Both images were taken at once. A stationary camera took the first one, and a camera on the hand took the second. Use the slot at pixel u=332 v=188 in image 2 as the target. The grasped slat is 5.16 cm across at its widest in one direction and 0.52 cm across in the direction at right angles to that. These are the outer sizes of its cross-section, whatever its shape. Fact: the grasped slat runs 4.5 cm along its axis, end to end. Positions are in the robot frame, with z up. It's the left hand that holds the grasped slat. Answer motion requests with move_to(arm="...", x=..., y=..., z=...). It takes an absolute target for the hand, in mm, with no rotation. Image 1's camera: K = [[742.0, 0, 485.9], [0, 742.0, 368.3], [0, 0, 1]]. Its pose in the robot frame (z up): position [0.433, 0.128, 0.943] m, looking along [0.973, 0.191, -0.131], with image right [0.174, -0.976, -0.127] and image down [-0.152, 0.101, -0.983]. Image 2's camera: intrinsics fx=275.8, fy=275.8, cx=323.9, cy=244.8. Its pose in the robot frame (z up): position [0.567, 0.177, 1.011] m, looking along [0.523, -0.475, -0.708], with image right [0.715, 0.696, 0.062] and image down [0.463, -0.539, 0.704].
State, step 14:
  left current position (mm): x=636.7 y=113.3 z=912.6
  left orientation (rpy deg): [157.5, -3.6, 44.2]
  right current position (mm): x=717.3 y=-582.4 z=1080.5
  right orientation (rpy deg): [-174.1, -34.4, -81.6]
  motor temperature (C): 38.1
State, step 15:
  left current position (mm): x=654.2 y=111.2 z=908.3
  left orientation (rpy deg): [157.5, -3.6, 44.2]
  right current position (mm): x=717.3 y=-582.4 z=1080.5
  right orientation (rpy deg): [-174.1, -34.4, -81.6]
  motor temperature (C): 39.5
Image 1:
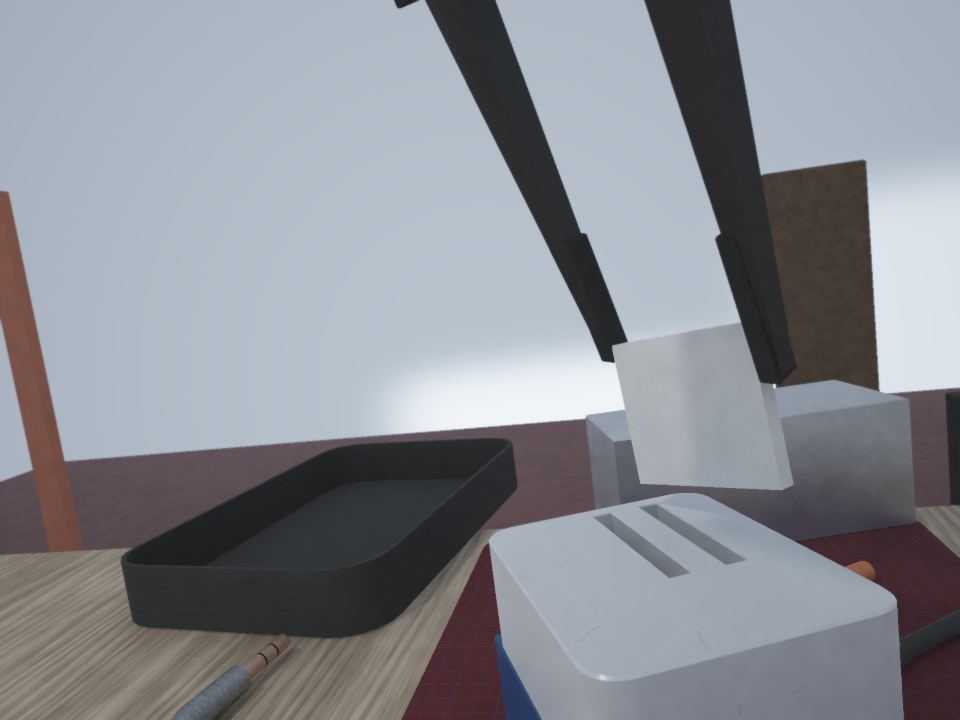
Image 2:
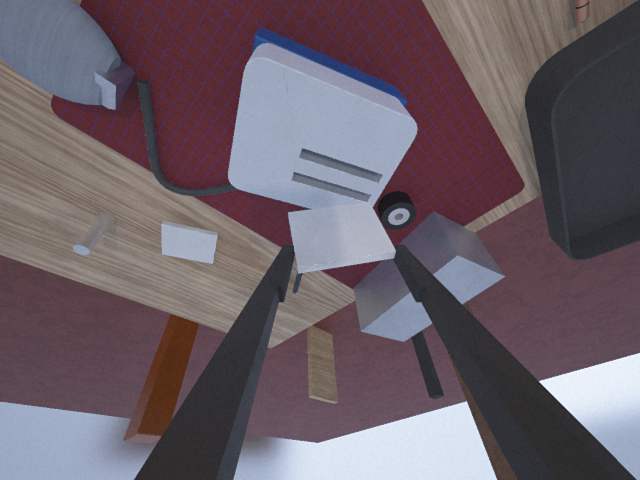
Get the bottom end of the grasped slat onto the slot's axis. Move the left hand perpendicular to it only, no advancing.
move_to(arm="left", x=650.7, y=119.0, z=908.3)
